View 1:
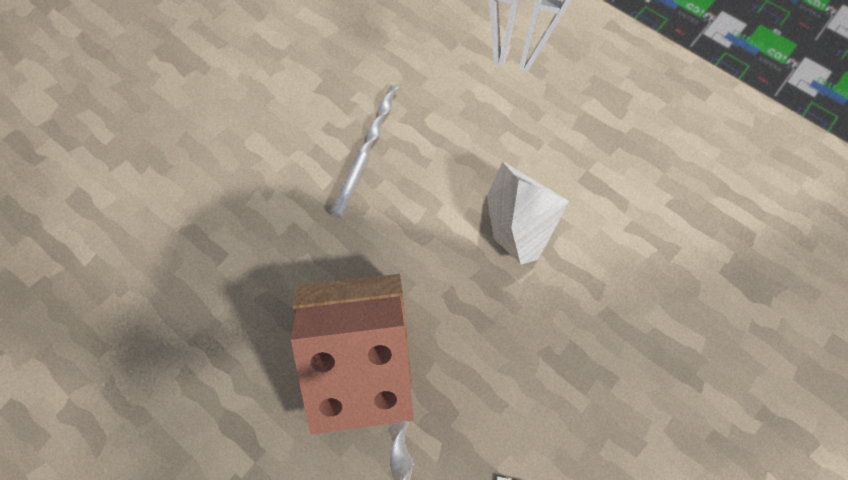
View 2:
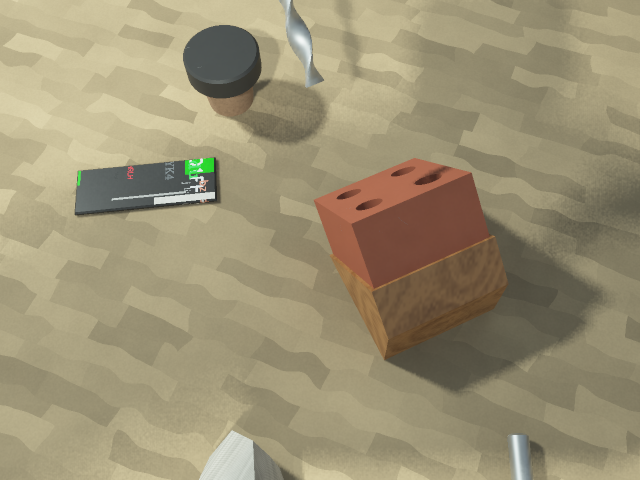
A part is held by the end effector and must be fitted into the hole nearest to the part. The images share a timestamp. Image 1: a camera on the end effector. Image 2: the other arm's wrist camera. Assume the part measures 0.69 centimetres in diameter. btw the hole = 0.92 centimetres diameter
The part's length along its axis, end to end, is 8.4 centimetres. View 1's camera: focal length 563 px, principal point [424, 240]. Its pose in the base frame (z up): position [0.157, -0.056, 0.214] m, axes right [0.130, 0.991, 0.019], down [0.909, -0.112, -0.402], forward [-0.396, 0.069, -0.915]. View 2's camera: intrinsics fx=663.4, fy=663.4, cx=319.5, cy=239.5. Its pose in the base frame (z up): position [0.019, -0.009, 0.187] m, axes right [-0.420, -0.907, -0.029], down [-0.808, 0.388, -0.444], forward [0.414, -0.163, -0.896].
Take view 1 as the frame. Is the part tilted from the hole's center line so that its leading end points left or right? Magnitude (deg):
0 degrees

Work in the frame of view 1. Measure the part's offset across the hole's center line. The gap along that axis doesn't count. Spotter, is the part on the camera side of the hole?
Yes

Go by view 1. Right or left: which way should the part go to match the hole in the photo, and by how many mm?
Left, 4.4 mm

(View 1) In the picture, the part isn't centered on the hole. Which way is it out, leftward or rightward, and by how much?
Rightward, 4.4 mm
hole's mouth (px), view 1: [379, 355]
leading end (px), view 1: [398, 426]
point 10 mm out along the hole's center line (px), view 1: [380, 371]
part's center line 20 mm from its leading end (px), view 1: [403, 476]
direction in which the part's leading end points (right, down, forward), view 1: [-0.11, -0.40, 0.91]
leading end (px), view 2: [315, 84]
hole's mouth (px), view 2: [369, 204]
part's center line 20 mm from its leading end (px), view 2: [292, 17]
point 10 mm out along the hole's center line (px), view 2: [359, 175]
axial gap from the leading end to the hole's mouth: 41.8 mm
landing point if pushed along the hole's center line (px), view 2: [358, 210]
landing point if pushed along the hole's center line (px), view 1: [391, 348]

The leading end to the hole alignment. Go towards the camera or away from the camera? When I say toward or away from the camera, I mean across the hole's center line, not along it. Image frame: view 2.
away
